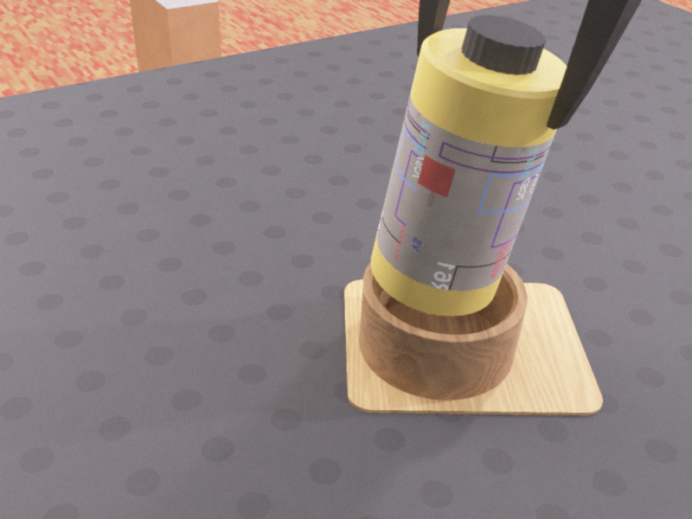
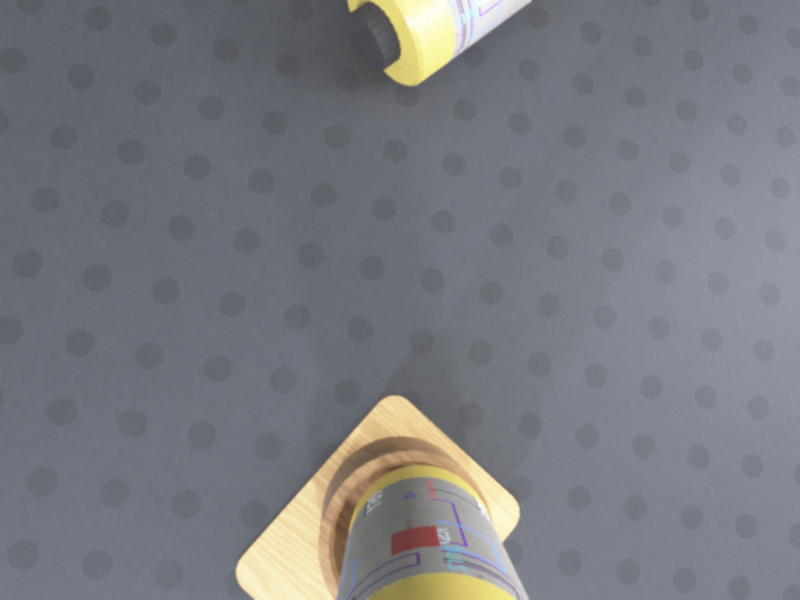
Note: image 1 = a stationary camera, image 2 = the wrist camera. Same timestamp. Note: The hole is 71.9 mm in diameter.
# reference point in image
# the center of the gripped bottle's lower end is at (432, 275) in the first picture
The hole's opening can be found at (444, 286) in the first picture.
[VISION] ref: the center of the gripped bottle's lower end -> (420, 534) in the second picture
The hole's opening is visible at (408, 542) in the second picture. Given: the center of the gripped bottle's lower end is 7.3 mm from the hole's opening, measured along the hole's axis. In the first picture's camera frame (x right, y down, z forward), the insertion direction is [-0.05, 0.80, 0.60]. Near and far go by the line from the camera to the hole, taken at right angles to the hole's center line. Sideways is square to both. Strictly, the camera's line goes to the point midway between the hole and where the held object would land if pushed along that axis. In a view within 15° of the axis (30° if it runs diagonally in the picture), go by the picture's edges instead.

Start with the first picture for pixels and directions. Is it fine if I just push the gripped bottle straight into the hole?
Not yet. Tilt the gripped bottle's rear end 7 degrees to the left, pivoting on its leading end. Move the gripped bottle 7 mm to the right and 2 mm further from the camera. Then slide it straight in.
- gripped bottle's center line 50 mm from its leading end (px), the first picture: (457, 194)
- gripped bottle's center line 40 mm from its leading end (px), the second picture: (426, 581)
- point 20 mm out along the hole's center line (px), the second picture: (414, 560)
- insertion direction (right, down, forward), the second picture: [-0.12, 0.10, 0.99]
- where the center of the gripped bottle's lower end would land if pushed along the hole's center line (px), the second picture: (417, 528)
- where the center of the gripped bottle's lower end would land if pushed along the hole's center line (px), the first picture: (431, 286)

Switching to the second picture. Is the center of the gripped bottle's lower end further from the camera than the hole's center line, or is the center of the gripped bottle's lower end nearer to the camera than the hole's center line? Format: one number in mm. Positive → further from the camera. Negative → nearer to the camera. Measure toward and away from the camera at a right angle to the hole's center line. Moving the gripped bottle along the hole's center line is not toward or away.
-4

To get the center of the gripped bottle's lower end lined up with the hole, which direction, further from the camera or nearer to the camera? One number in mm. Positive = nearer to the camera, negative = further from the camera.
-4
